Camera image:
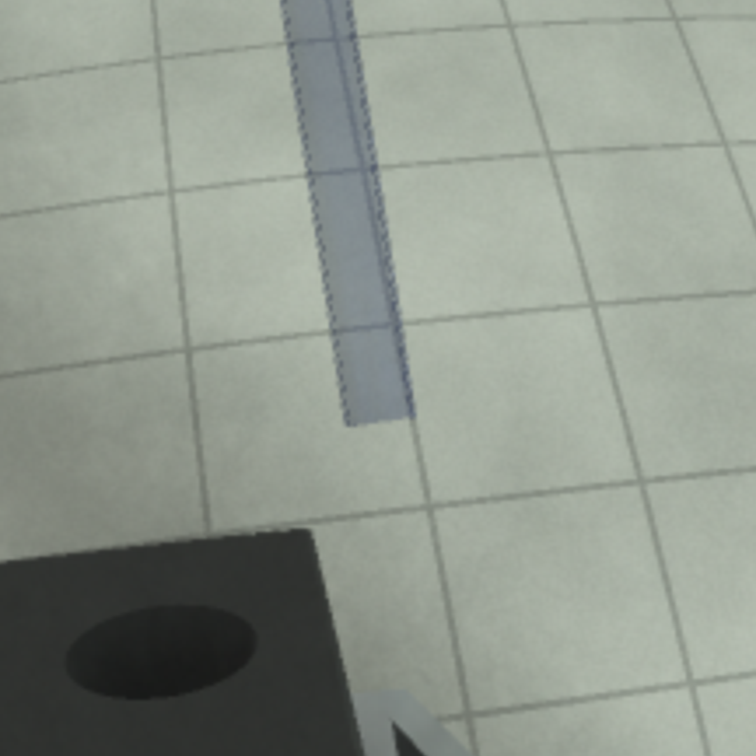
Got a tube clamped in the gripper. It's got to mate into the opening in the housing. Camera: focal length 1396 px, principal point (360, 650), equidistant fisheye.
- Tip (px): (380, 422)
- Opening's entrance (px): (160, 649)
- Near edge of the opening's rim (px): (157, 698)
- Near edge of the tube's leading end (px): (383, 421)
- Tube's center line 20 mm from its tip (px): (330, 92)
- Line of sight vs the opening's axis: 62°
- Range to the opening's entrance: 8.5 cm
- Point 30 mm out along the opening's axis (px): (98, 153)
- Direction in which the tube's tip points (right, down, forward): [0.15, 0.98, 0.15]
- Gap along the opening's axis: 12.4 mm
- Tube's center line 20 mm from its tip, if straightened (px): (361, 80)
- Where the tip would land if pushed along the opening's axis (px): (390, 610)

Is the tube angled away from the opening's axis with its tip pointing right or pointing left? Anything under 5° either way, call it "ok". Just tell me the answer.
ok

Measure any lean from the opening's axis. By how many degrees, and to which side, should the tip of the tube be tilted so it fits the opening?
4° to the left

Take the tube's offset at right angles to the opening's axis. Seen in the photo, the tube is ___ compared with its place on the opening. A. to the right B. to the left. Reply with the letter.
A

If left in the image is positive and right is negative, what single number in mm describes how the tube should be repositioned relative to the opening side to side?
+14.3 mm

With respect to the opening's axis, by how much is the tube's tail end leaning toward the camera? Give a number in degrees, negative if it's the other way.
-20

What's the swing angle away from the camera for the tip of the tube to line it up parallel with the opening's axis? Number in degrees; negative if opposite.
+20

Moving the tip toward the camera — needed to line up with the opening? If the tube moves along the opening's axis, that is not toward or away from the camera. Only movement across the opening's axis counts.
Yes

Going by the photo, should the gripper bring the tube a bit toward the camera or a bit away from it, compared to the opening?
A bit toward the camera, 2.1 mm.
